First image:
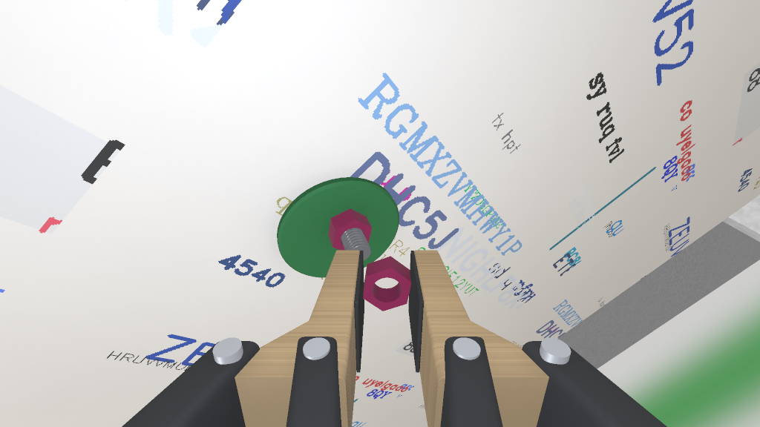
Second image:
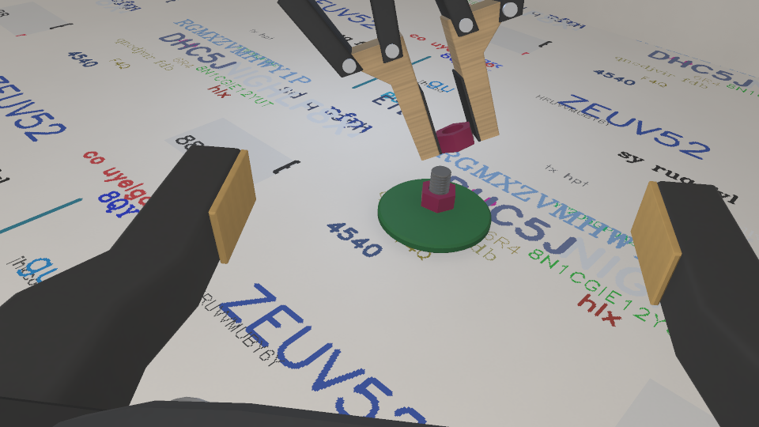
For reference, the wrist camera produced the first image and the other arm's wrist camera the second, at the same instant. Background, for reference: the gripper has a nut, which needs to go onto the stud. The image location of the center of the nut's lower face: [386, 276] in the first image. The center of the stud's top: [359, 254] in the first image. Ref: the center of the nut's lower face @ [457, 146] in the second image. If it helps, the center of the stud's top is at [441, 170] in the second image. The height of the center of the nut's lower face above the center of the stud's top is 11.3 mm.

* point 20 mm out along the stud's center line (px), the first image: [381, 303]
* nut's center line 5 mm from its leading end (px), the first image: [386, 286]
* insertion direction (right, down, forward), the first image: [-0.34, -0.59, 0.73]
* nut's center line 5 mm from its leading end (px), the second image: [453, 133]
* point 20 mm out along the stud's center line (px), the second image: [447, 125]
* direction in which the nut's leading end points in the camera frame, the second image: [0.32, 0.88, 0.36]
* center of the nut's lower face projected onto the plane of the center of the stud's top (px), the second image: [453, 171]
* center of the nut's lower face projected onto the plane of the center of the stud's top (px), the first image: [374, 251]

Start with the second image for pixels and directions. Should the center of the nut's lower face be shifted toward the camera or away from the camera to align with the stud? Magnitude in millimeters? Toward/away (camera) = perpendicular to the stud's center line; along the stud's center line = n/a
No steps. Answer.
toward, 0.9 mm

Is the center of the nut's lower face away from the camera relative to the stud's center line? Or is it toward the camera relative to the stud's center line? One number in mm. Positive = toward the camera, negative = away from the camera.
-0.9

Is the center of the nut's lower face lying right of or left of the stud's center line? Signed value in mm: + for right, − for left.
+4.7

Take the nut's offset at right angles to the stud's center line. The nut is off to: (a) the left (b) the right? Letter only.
b

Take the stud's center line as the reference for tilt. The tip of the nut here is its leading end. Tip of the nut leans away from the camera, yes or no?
No

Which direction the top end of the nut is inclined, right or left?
It is inclined to the left.

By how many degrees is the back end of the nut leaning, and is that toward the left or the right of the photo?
23.5°, toward the left.
